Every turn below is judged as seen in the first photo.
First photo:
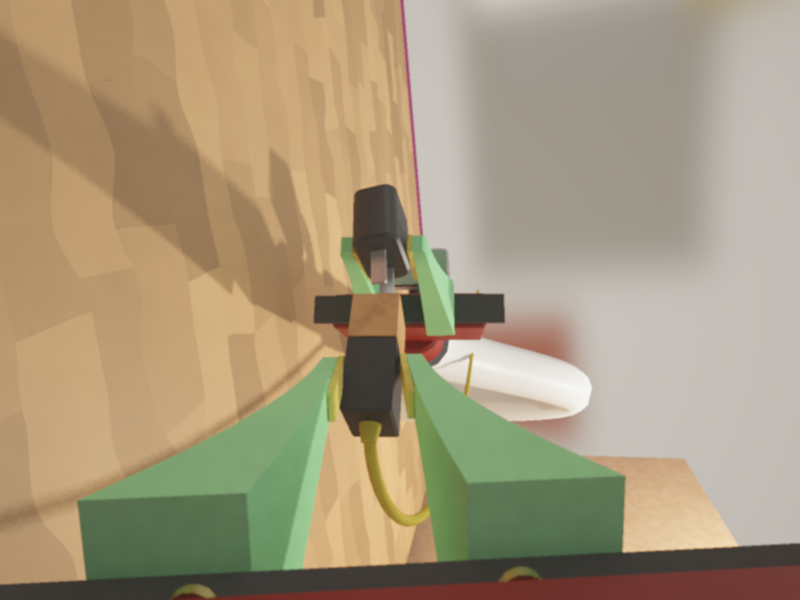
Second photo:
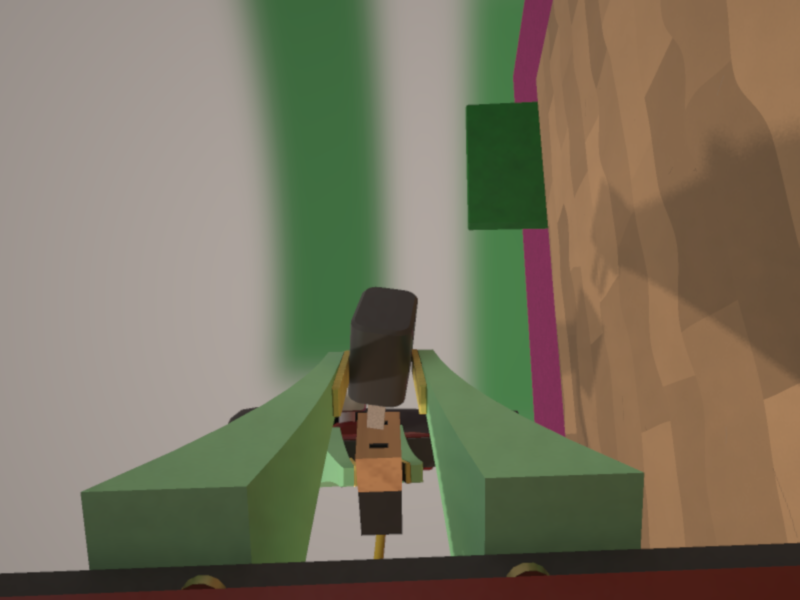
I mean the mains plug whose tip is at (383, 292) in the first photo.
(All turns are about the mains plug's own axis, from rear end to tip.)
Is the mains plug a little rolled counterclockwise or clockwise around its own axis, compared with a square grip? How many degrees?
9 degrees counterclockwise
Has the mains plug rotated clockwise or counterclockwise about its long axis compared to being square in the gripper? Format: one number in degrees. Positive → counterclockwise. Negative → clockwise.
9
